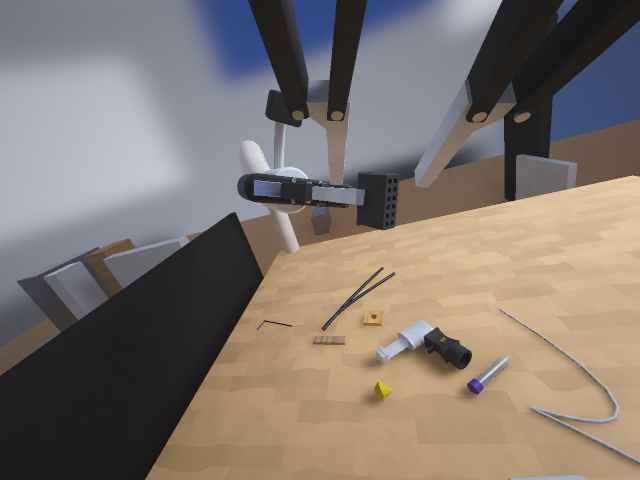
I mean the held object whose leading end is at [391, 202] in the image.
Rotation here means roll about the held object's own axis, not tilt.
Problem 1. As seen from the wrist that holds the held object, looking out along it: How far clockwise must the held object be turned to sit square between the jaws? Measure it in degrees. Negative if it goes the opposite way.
-9
